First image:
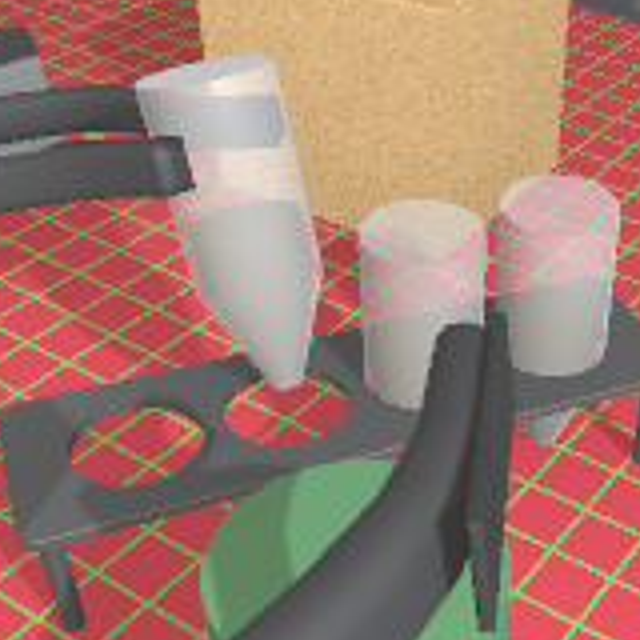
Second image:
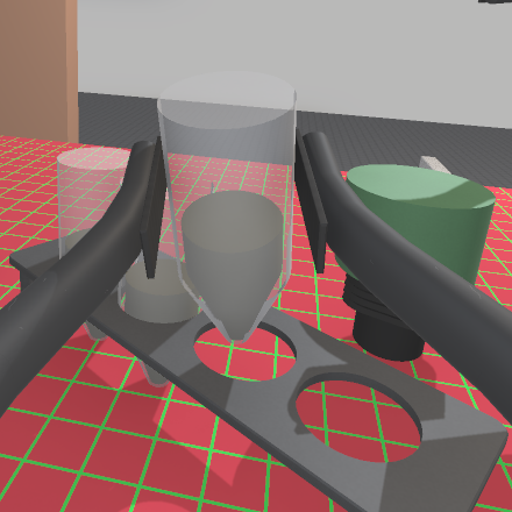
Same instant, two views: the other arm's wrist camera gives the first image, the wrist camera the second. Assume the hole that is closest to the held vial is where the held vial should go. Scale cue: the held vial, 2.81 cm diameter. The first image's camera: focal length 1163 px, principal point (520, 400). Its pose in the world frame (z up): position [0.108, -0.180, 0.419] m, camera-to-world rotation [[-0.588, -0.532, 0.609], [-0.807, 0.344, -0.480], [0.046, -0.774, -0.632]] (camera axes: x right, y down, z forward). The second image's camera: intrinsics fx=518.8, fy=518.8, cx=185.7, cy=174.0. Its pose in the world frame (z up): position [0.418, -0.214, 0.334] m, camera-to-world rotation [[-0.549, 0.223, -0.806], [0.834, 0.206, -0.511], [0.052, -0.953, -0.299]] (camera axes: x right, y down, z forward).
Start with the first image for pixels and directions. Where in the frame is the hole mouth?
(286, 404)
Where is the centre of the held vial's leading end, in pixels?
(287, 382)
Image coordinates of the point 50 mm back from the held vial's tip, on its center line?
(230, 171)
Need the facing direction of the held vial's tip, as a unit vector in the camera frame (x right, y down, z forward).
[0.15, 0.88, 0.44]
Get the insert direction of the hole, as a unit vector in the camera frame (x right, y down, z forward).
[-0.05, 0.77, 0.63]
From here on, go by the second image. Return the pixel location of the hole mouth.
(244, 346)
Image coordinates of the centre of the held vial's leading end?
(237, 333)
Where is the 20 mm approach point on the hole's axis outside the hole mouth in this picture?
(251, 282)
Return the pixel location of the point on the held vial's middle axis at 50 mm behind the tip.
(230, 183)
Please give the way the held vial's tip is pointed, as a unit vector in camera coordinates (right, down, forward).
[0.08, 0.84, 0.54]
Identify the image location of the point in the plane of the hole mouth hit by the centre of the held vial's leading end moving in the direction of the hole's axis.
(235, 347)
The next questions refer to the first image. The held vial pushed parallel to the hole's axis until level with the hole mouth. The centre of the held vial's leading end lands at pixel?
(289, 397)
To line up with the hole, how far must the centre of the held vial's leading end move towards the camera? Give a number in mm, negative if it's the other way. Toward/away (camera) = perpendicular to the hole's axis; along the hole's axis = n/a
2.6
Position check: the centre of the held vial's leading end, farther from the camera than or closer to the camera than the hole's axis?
farther
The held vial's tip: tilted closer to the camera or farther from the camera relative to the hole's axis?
closer
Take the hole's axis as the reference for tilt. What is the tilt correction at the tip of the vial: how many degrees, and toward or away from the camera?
15° away from the camera
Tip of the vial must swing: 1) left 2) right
1
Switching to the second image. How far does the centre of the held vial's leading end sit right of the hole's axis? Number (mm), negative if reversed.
-2.4
